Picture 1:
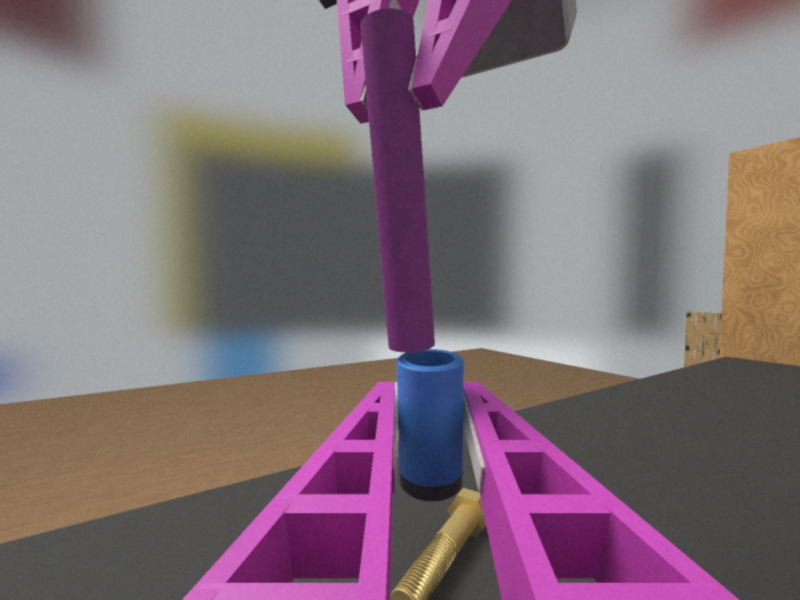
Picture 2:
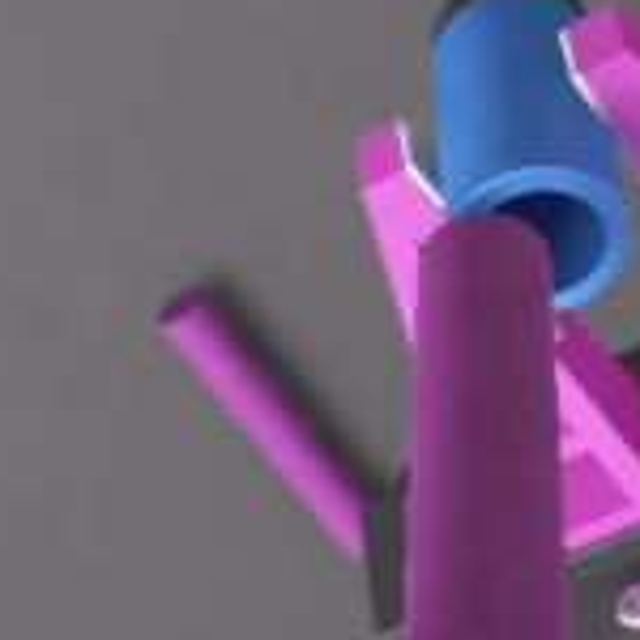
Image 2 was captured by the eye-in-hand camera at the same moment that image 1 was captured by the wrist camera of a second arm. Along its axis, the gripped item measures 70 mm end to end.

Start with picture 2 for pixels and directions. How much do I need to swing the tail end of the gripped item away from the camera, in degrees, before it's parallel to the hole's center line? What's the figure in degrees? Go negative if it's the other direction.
-1
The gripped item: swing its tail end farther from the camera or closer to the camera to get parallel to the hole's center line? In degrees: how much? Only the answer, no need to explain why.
Closer, 1°
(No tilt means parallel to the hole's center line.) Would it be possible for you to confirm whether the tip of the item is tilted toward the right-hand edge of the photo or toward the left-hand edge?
It is tilted toward the right-hand edge.
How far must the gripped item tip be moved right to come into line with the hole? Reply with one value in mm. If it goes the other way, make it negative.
5
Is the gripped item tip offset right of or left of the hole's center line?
Left
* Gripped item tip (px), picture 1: (411, 345)
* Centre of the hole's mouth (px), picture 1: (430, 358)
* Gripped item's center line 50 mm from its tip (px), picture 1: (394, 124)
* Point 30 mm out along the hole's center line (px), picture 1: (429, 228)
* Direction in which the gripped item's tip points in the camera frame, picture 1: [0.08, 0.98, 0.17]
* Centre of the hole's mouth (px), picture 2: (539, 245)
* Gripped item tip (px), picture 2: (483, 265)
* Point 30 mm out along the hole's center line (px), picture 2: (575, 508)
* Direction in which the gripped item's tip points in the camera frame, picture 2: [0.03, -0.73, 0.68]
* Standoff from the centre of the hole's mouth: 2 mm
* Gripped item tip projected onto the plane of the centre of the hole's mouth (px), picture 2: (481, 247)
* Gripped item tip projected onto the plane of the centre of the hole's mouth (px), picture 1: (411, 355)
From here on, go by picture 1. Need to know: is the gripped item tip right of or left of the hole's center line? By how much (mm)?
Left, 4 mm
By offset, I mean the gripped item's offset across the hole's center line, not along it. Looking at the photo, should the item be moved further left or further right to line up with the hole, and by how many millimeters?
Further right, 4 mm
